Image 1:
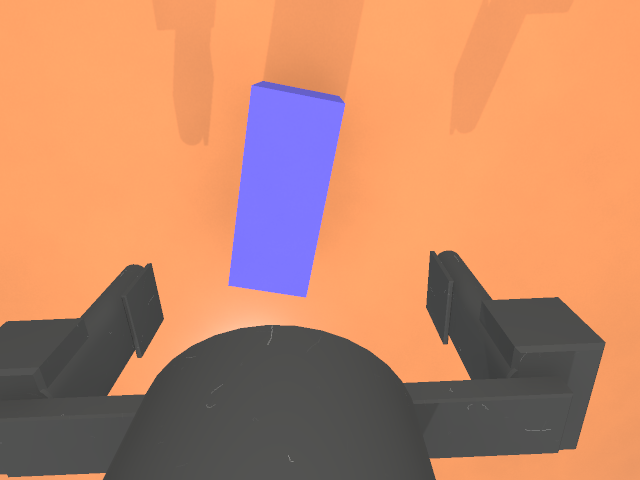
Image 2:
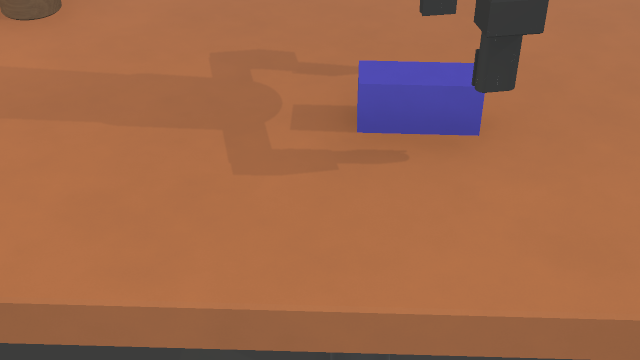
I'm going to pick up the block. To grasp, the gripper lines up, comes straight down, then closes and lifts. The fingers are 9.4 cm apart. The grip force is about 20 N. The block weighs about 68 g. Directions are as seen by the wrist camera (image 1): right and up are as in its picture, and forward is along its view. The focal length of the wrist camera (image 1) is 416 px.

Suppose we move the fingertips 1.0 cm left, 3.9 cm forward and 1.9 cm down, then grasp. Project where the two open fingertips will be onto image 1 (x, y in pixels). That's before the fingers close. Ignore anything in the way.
(169, 322) and (381, 313)

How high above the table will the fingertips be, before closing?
1.9 cm

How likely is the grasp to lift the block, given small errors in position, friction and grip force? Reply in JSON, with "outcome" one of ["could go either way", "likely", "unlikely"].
{"outcome": "unlikely"}
